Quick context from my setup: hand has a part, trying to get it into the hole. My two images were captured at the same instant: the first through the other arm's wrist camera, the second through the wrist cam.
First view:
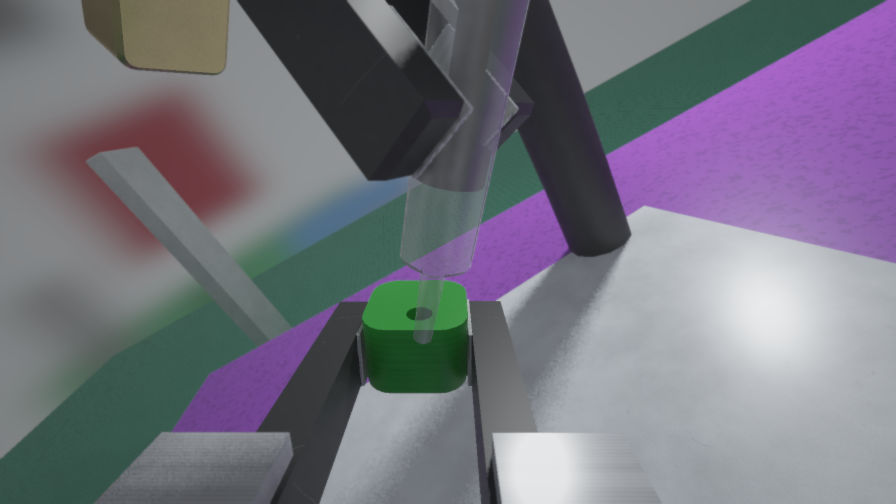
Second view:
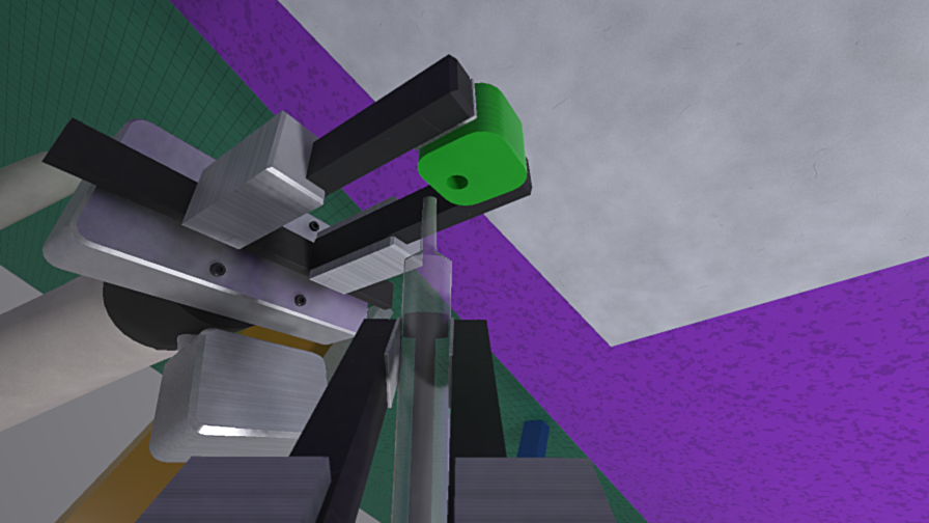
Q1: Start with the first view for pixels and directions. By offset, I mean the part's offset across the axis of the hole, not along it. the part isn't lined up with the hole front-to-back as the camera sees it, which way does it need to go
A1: back, away from the camera
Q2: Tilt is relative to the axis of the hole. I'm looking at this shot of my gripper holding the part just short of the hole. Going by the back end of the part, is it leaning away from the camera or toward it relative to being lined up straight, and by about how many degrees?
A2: Toward the camera, 7°
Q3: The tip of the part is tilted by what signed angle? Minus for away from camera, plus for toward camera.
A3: -7°
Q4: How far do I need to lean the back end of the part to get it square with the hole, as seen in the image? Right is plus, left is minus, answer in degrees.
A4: -9°
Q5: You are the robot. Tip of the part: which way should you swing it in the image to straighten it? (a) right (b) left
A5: a
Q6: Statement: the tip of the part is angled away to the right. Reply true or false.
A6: false
